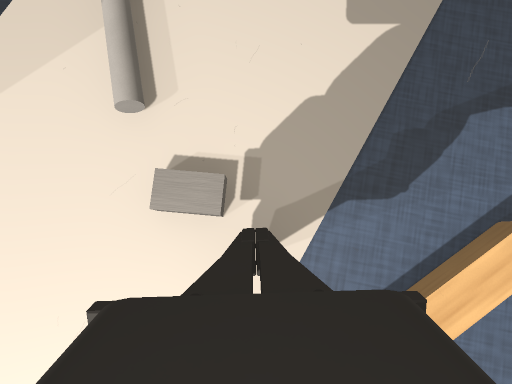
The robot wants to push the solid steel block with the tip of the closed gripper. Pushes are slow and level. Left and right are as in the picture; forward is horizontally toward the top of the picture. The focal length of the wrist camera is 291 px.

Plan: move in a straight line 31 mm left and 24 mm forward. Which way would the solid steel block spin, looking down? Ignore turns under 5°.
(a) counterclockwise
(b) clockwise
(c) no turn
c

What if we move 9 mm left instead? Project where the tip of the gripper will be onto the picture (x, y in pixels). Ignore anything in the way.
(239, 243)
